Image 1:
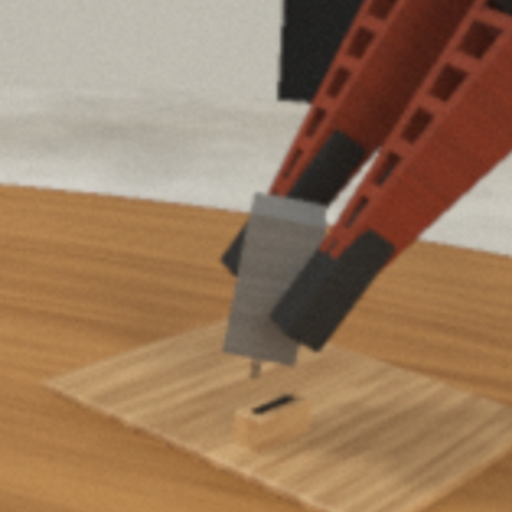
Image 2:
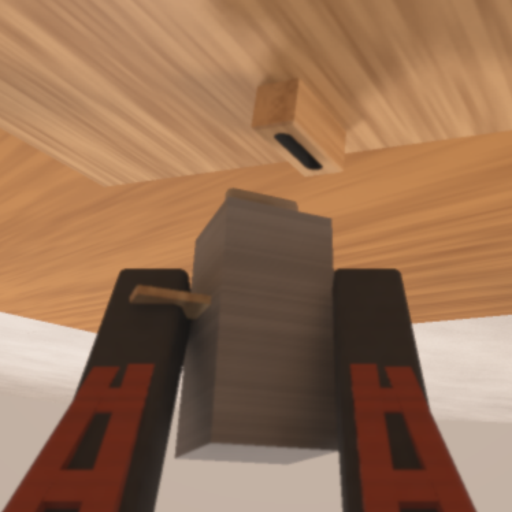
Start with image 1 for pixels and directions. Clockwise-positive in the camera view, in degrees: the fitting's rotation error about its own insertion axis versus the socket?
-38.1°
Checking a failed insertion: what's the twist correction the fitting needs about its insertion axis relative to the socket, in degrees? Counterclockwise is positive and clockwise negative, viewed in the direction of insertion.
-38.1°
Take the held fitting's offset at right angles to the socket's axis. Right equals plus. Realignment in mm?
4.2 mm
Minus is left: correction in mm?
4.2 mm
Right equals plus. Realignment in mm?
4.2 mm
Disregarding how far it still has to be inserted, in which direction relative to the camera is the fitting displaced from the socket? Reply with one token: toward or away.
away
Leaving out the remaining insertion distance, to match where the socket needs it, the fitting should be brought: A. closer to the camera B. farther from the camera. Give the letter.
A
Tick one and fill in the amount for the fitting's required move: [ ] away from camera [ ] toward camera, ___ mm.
Toward camera, 3.4 mm
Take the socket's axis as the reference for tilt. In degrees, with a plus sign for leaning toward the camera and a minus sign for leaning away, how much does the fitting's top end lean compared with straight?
+3.0°
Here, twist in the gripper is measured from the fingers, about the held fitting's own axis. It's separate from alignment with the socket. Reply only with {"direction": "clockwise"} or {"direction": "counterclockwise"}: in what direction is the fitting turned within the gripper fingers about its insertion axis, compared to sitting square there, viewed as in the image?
{"direction": "clockwise"}
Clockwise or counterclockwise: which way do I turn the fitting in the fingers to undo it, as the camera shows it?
counterclockwise
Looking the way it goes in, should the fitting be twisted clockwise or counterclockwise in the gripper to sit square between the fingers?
It should be twisted counterclockwise in the gripper.
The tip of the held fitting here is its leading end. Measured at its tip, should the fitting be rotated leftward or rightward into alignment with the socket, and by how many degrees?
Rightward, 8.1°
